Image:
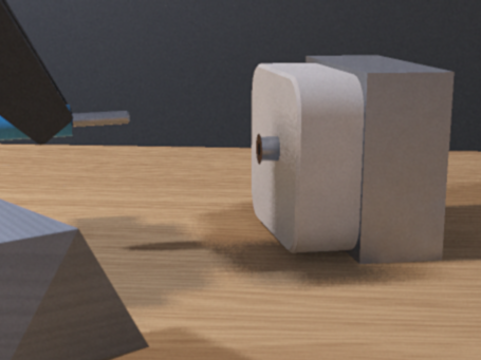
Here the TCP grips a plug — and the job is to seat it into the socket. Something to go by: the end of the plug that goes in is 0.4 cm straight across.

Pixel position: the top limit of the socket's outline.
(259, 142)

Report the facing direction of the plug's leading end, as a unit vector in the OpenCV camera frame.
[0.98, -0.08, 0.18]

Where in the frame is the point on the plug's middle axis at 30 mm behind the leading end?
(31, 122)

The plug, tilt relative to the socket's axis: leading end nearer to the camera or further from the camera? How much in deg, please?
0 deg

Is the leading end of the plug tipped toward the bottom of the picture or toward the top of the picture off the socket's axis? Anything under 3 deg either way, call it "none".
none

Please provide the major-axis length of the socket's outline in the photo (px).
13 px

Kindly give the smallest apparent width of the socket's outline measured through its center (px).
3 px

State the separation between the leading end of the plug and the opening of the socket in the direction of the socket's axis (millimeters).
42.0 mm

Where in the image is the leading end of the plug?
(128, 116)

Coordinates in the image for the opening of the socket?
(259, 149)

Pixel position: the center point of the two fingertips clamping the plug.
(57, 128)

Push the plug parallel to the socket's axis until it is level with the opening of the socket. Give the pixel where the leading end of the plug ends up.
(259, 114)
